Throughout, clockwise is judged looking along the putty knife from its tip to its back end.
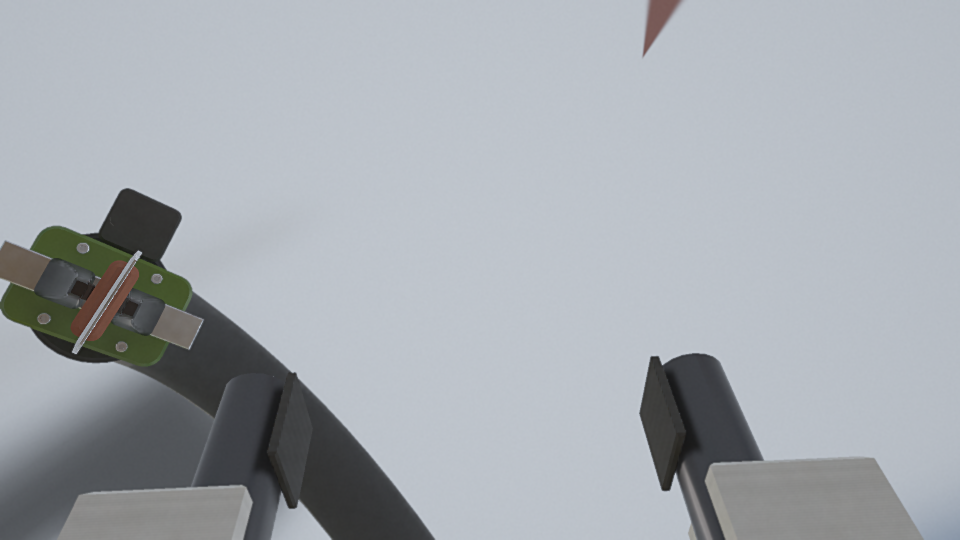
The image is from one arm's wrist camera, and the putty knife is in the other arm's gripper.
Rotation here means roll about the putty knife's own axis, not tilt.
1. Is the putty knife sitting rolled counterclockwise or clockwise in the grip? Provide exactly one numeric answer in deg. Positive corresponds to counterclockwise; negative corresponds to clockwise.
-5
